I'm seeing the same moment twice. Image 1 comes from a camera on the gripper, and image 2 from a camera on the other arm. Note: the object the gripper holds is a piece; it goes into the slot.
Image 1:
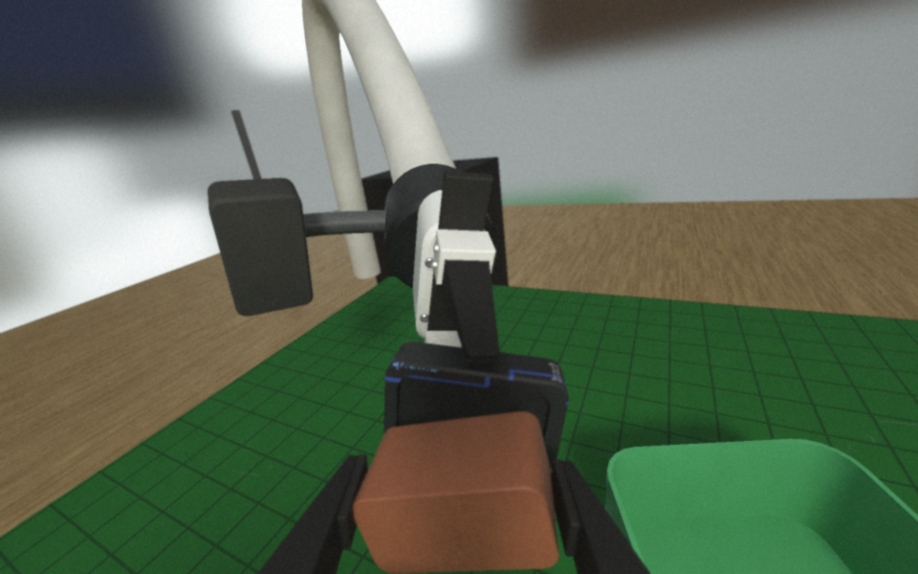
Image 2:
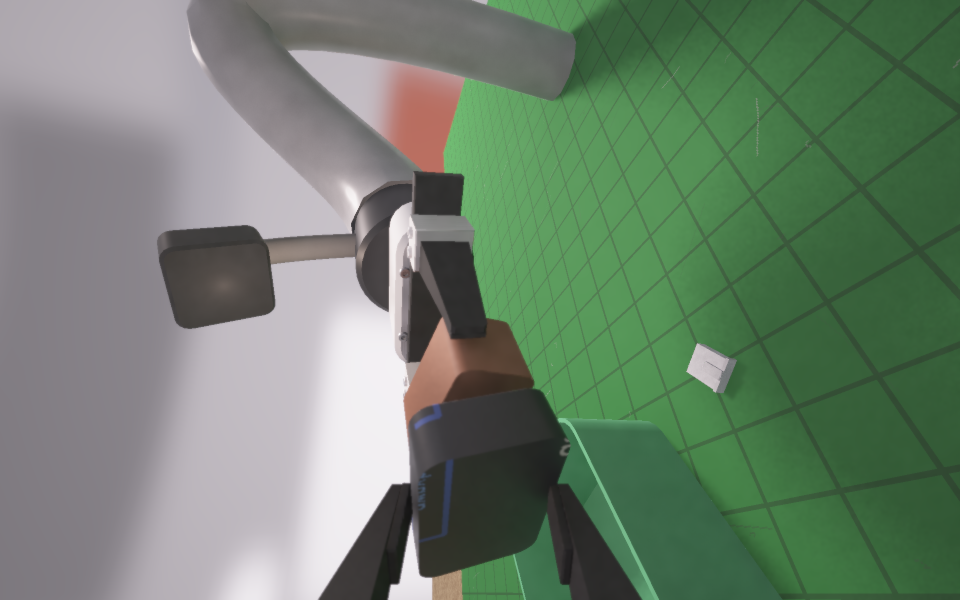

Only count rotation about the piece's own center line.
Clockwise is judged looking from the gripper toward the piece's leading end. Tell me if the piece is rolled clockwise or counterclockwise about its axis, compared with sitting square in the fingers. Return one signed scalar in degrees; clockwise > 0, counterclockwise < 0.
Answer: -16
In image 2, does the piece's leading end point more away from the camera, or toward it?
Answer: toward
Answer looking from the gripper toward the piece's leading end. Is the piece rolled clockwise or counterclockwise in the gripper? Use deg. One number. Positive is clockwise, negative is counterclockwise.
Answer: -16
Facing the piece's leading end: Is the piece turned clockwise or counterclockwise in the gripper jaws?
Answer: clockwise
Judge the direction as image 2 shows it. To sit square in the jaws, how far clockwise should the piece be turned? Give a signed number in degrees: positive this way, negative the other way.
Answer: -16
